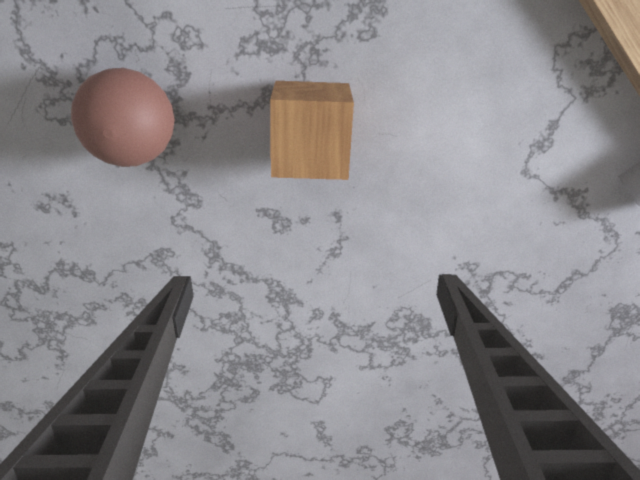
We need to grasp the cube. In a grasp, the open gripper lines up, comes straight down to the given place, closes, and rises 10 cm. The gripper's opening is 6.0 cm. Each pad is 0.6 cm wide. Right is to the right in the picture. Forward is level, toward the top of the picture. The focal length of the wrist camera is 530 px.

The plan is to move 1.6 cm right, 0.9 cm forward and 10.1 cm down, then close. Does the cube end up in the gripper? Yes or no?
No

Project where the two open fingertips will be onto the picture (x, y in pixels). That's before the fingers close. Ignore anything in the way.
(280, 124) and (429, 123)

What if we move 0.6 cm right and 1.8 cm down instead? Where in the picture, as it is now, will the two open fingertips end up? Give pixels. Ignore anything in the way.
(227, 247) and (445, 246)

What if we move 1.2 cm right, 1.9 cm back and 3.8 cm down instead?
(261, 266) and (444, 265)

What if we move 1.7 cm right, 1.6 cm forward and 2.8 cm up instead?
(243, 299) and (569, 297)
